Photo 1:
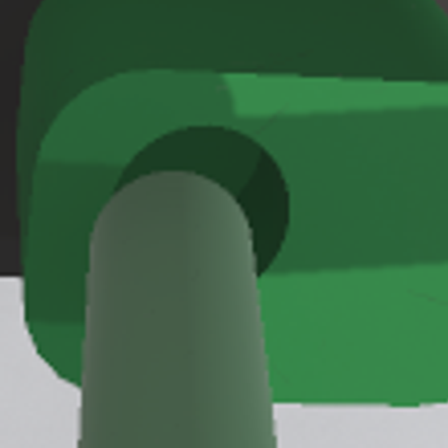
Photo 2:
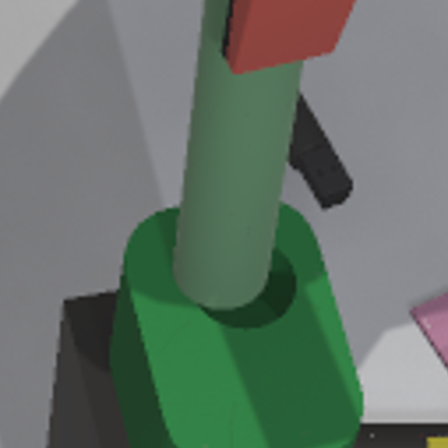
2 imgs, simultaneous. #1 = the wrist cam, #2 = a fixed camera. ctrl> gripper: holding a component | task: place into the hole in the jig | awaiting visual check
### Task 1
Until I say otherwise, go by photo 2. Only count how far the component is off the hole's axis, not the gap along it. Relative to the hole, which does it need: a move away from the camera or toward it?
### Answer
toward
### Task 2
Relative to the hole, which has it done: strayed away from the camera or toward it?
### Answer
away
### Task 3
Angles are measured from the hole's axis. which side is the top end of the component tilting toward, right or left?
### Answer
left
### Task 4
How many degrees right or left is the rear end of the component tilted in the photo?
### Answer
2° left.
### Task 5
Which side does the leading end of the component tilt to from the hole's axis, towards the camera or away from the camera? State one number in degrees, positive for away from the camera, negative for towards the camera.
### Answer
-4
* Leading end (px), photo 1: (171, 250)
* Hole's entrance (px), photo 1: (200, 214)
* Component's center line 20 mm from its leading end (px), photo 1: (174, 356)
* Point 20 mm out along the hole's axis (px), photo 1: (225, 315)
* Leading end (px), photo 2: (220, 270)
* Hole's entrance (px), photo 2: (243, 282)
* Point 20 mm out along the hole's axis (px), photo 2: (257, 220)
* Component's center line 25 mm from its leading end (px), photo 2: (233, 180)
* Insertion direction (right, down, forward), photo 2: [0.03, 0.42, 0.91]
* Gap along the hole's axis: 0.8 mm
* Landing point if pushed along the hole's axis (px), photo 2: (220, 272)
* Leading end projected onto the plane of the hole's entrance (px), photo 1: (170, 246)
